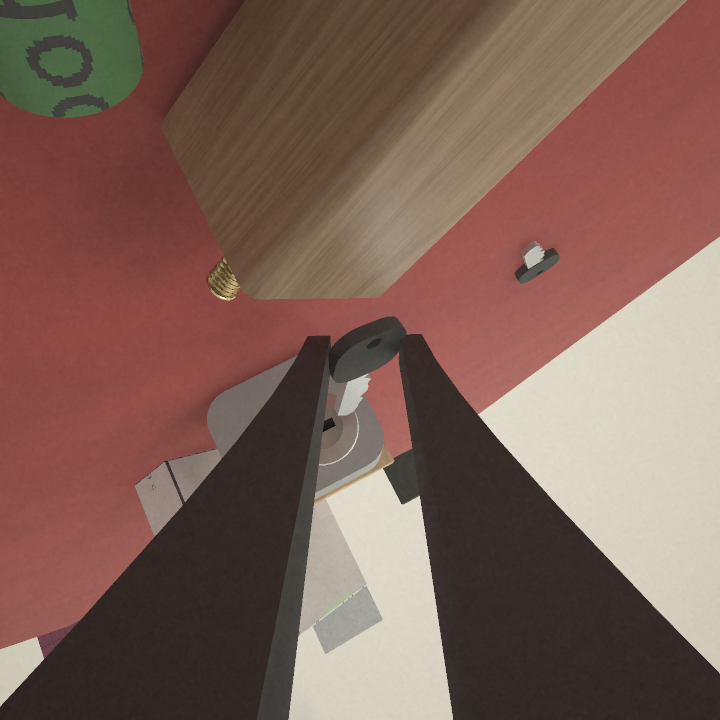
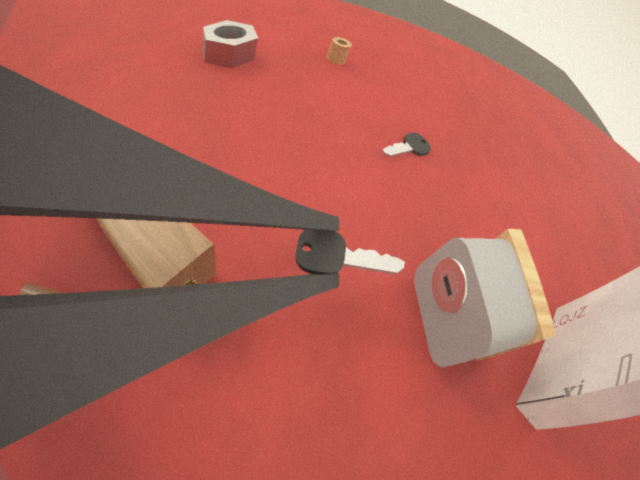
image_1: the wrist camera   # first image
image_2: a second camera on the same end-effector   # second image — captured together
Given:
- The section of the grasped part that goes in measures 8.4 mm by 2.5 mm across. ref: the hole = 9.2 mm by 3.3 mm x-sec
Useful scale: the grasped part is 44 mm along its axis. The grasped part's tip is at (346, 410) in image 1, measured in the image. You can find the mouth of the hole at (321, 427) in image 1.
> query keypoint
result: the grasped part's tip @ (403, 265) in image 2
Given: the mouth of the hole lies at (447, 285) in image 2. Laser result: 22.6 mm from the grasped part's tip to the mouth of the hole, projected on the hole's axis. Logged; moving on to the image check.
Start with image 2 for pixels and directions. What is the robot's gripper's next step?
Swing the grasped part's rear end 11° toward the bottom of the picture and 14° nearer to the camera, pivoting on its tip. Move the grasped part 9.4 mm toward the bottom of the picture and 0.6 mm nearer to the camera. Then slide it straight in.

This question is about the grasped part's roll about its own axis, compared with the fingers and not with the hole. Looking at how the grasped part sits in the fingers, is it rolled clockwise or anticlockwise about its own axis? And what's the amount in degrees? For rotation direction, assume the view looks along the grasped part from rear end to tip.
Anticlockwise, 29°

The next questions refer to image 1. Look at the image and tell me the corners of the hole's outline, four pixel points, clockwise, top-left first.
(307, 429), (331, 417), (336, 425), (311, 438)

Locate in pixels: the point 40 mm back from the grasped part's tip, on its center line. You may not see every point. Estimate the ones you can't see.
(370, 337)

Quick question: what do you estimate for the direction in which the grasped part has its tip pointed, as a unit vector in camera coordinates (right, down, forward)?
[-0.16, 0.50, 0.85]

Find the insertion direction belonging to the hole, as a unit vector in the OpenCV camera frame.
[0.01, 0.27, 0.96]

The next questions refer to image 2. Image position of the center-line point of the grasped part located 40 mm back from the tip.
(306, 248)

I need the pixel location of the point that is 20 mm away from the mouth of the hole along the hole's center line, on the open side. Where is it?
(410, 288)

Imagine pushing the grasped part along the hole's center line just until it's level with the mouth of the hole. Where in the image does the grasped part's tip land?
(445, 264)

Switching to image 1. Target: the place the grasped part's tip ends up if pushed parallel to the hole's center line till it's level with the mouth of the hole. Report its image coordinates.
(349, 422)

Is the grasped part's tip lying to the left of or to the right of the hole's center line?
Right

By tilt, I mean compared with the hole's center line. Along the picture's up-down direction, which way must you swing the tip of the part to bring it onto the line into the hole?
Upward

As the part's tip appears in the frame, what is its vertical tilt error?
Tip tilted down
